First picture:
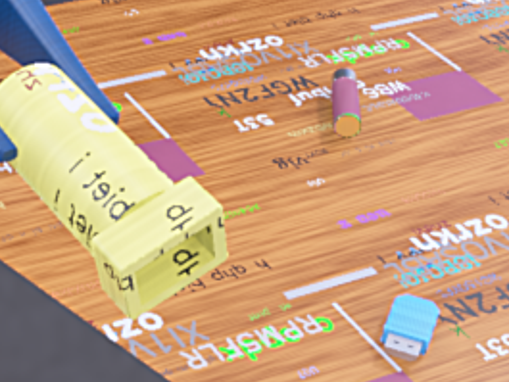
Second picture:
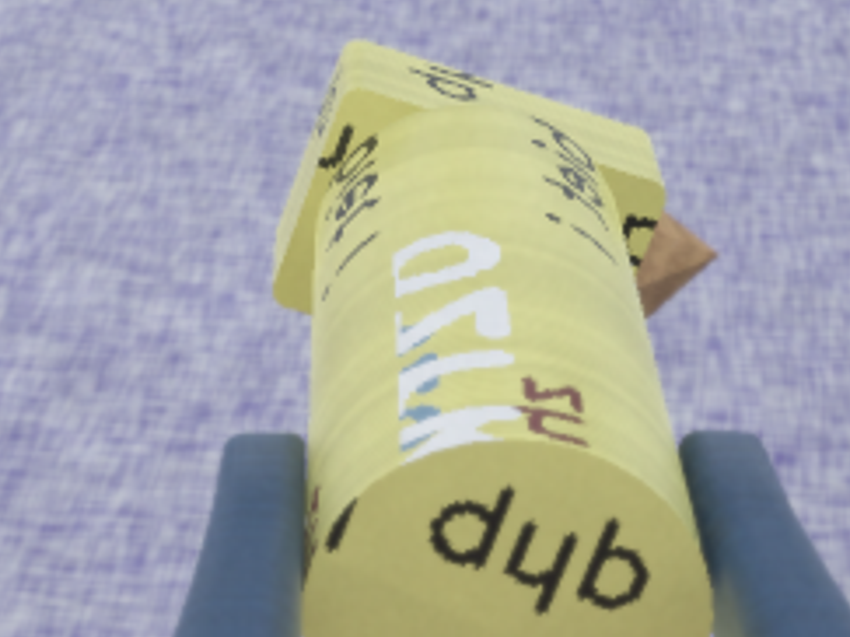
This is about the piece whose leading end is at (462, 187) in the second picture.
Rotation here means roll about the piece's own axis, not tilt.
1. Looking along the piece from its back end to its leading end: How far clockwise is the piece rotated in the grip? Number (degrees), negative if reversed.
19
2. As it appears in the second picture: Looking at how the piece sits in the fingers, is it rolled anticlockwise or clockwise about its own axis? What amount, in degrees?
Clockwise, 19°
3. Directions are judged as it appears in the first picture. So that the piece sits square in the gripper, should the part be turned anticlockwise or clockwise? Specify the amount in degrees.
Clockwise, 19°
